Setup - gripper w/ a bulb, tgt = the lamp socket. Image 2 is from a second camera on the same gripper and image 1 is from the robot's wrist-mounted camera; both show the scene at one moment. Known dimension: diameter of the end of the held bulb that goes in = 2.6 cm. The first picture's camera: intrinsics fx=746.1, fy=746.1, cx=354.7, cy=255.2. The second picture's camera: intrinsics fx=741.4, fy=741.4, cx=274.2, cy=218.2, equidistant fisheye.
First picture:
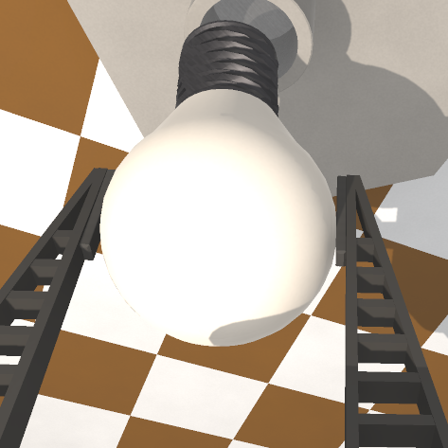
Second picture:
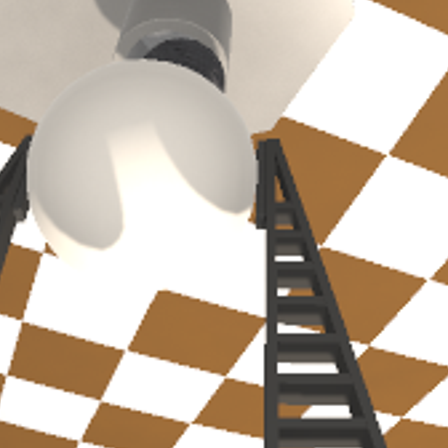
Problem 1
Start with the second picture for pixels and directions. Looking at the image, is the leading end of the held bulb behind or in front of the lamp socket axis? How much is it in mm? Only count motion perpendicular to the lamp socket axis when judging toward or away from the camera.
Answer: 2 mm in front
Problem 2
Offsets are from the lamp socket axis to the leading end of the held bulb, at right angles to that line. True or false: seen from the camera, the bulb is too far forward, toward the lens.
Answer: True
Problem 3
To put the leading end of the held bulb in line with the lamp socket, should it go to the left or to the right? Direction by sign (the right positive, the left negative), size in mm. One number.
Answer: -4
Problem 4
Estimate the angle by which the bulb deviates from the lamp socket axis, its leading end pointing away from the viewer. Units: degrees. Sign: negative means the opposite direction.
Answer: 10
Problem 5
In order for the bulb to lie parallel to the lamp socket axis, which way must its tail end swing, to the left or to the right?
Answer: Right
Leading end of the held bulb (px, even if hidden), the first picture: [229, 57]
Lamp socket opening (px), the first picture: [248, 42]
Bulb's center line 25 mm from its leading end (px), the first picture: [226, 125]
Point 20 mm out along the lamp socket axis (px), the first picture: [240, 81]
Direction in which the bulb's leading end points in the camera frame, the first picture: [-0.06, -0.82, 0.56]
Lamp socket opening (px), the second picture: [170, 69]
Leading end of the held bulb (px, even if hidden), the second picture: [182, 78]
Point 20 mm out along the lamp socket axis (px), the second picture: [162, 109]
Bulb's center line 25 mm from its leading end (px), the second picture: [167, 114]
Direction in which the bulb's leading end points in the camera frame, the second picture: [0.05, -0.54, 0.84]
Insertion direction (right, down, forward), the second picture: [-0.01, -0.70, 0.72]
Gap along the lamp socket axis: 6 mm
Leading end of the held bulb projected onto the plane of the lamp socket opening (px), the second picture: [184, 66]
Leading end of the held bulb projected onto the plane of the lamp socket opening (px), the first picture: [232, 45]
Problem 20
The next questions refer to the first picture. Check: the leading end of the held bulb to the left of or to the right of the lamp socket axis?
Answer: Left
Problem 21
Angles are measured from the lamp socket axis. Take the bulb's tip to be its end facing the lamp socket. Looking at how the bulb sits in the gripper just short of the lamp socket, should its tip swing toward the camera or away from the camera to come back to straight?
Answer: Its tip should swing 10° away from the camera.
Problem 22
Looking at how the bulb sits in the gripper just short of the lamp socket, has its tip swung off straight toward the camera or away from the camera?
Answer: Its tip has swung 10° toward the camera.
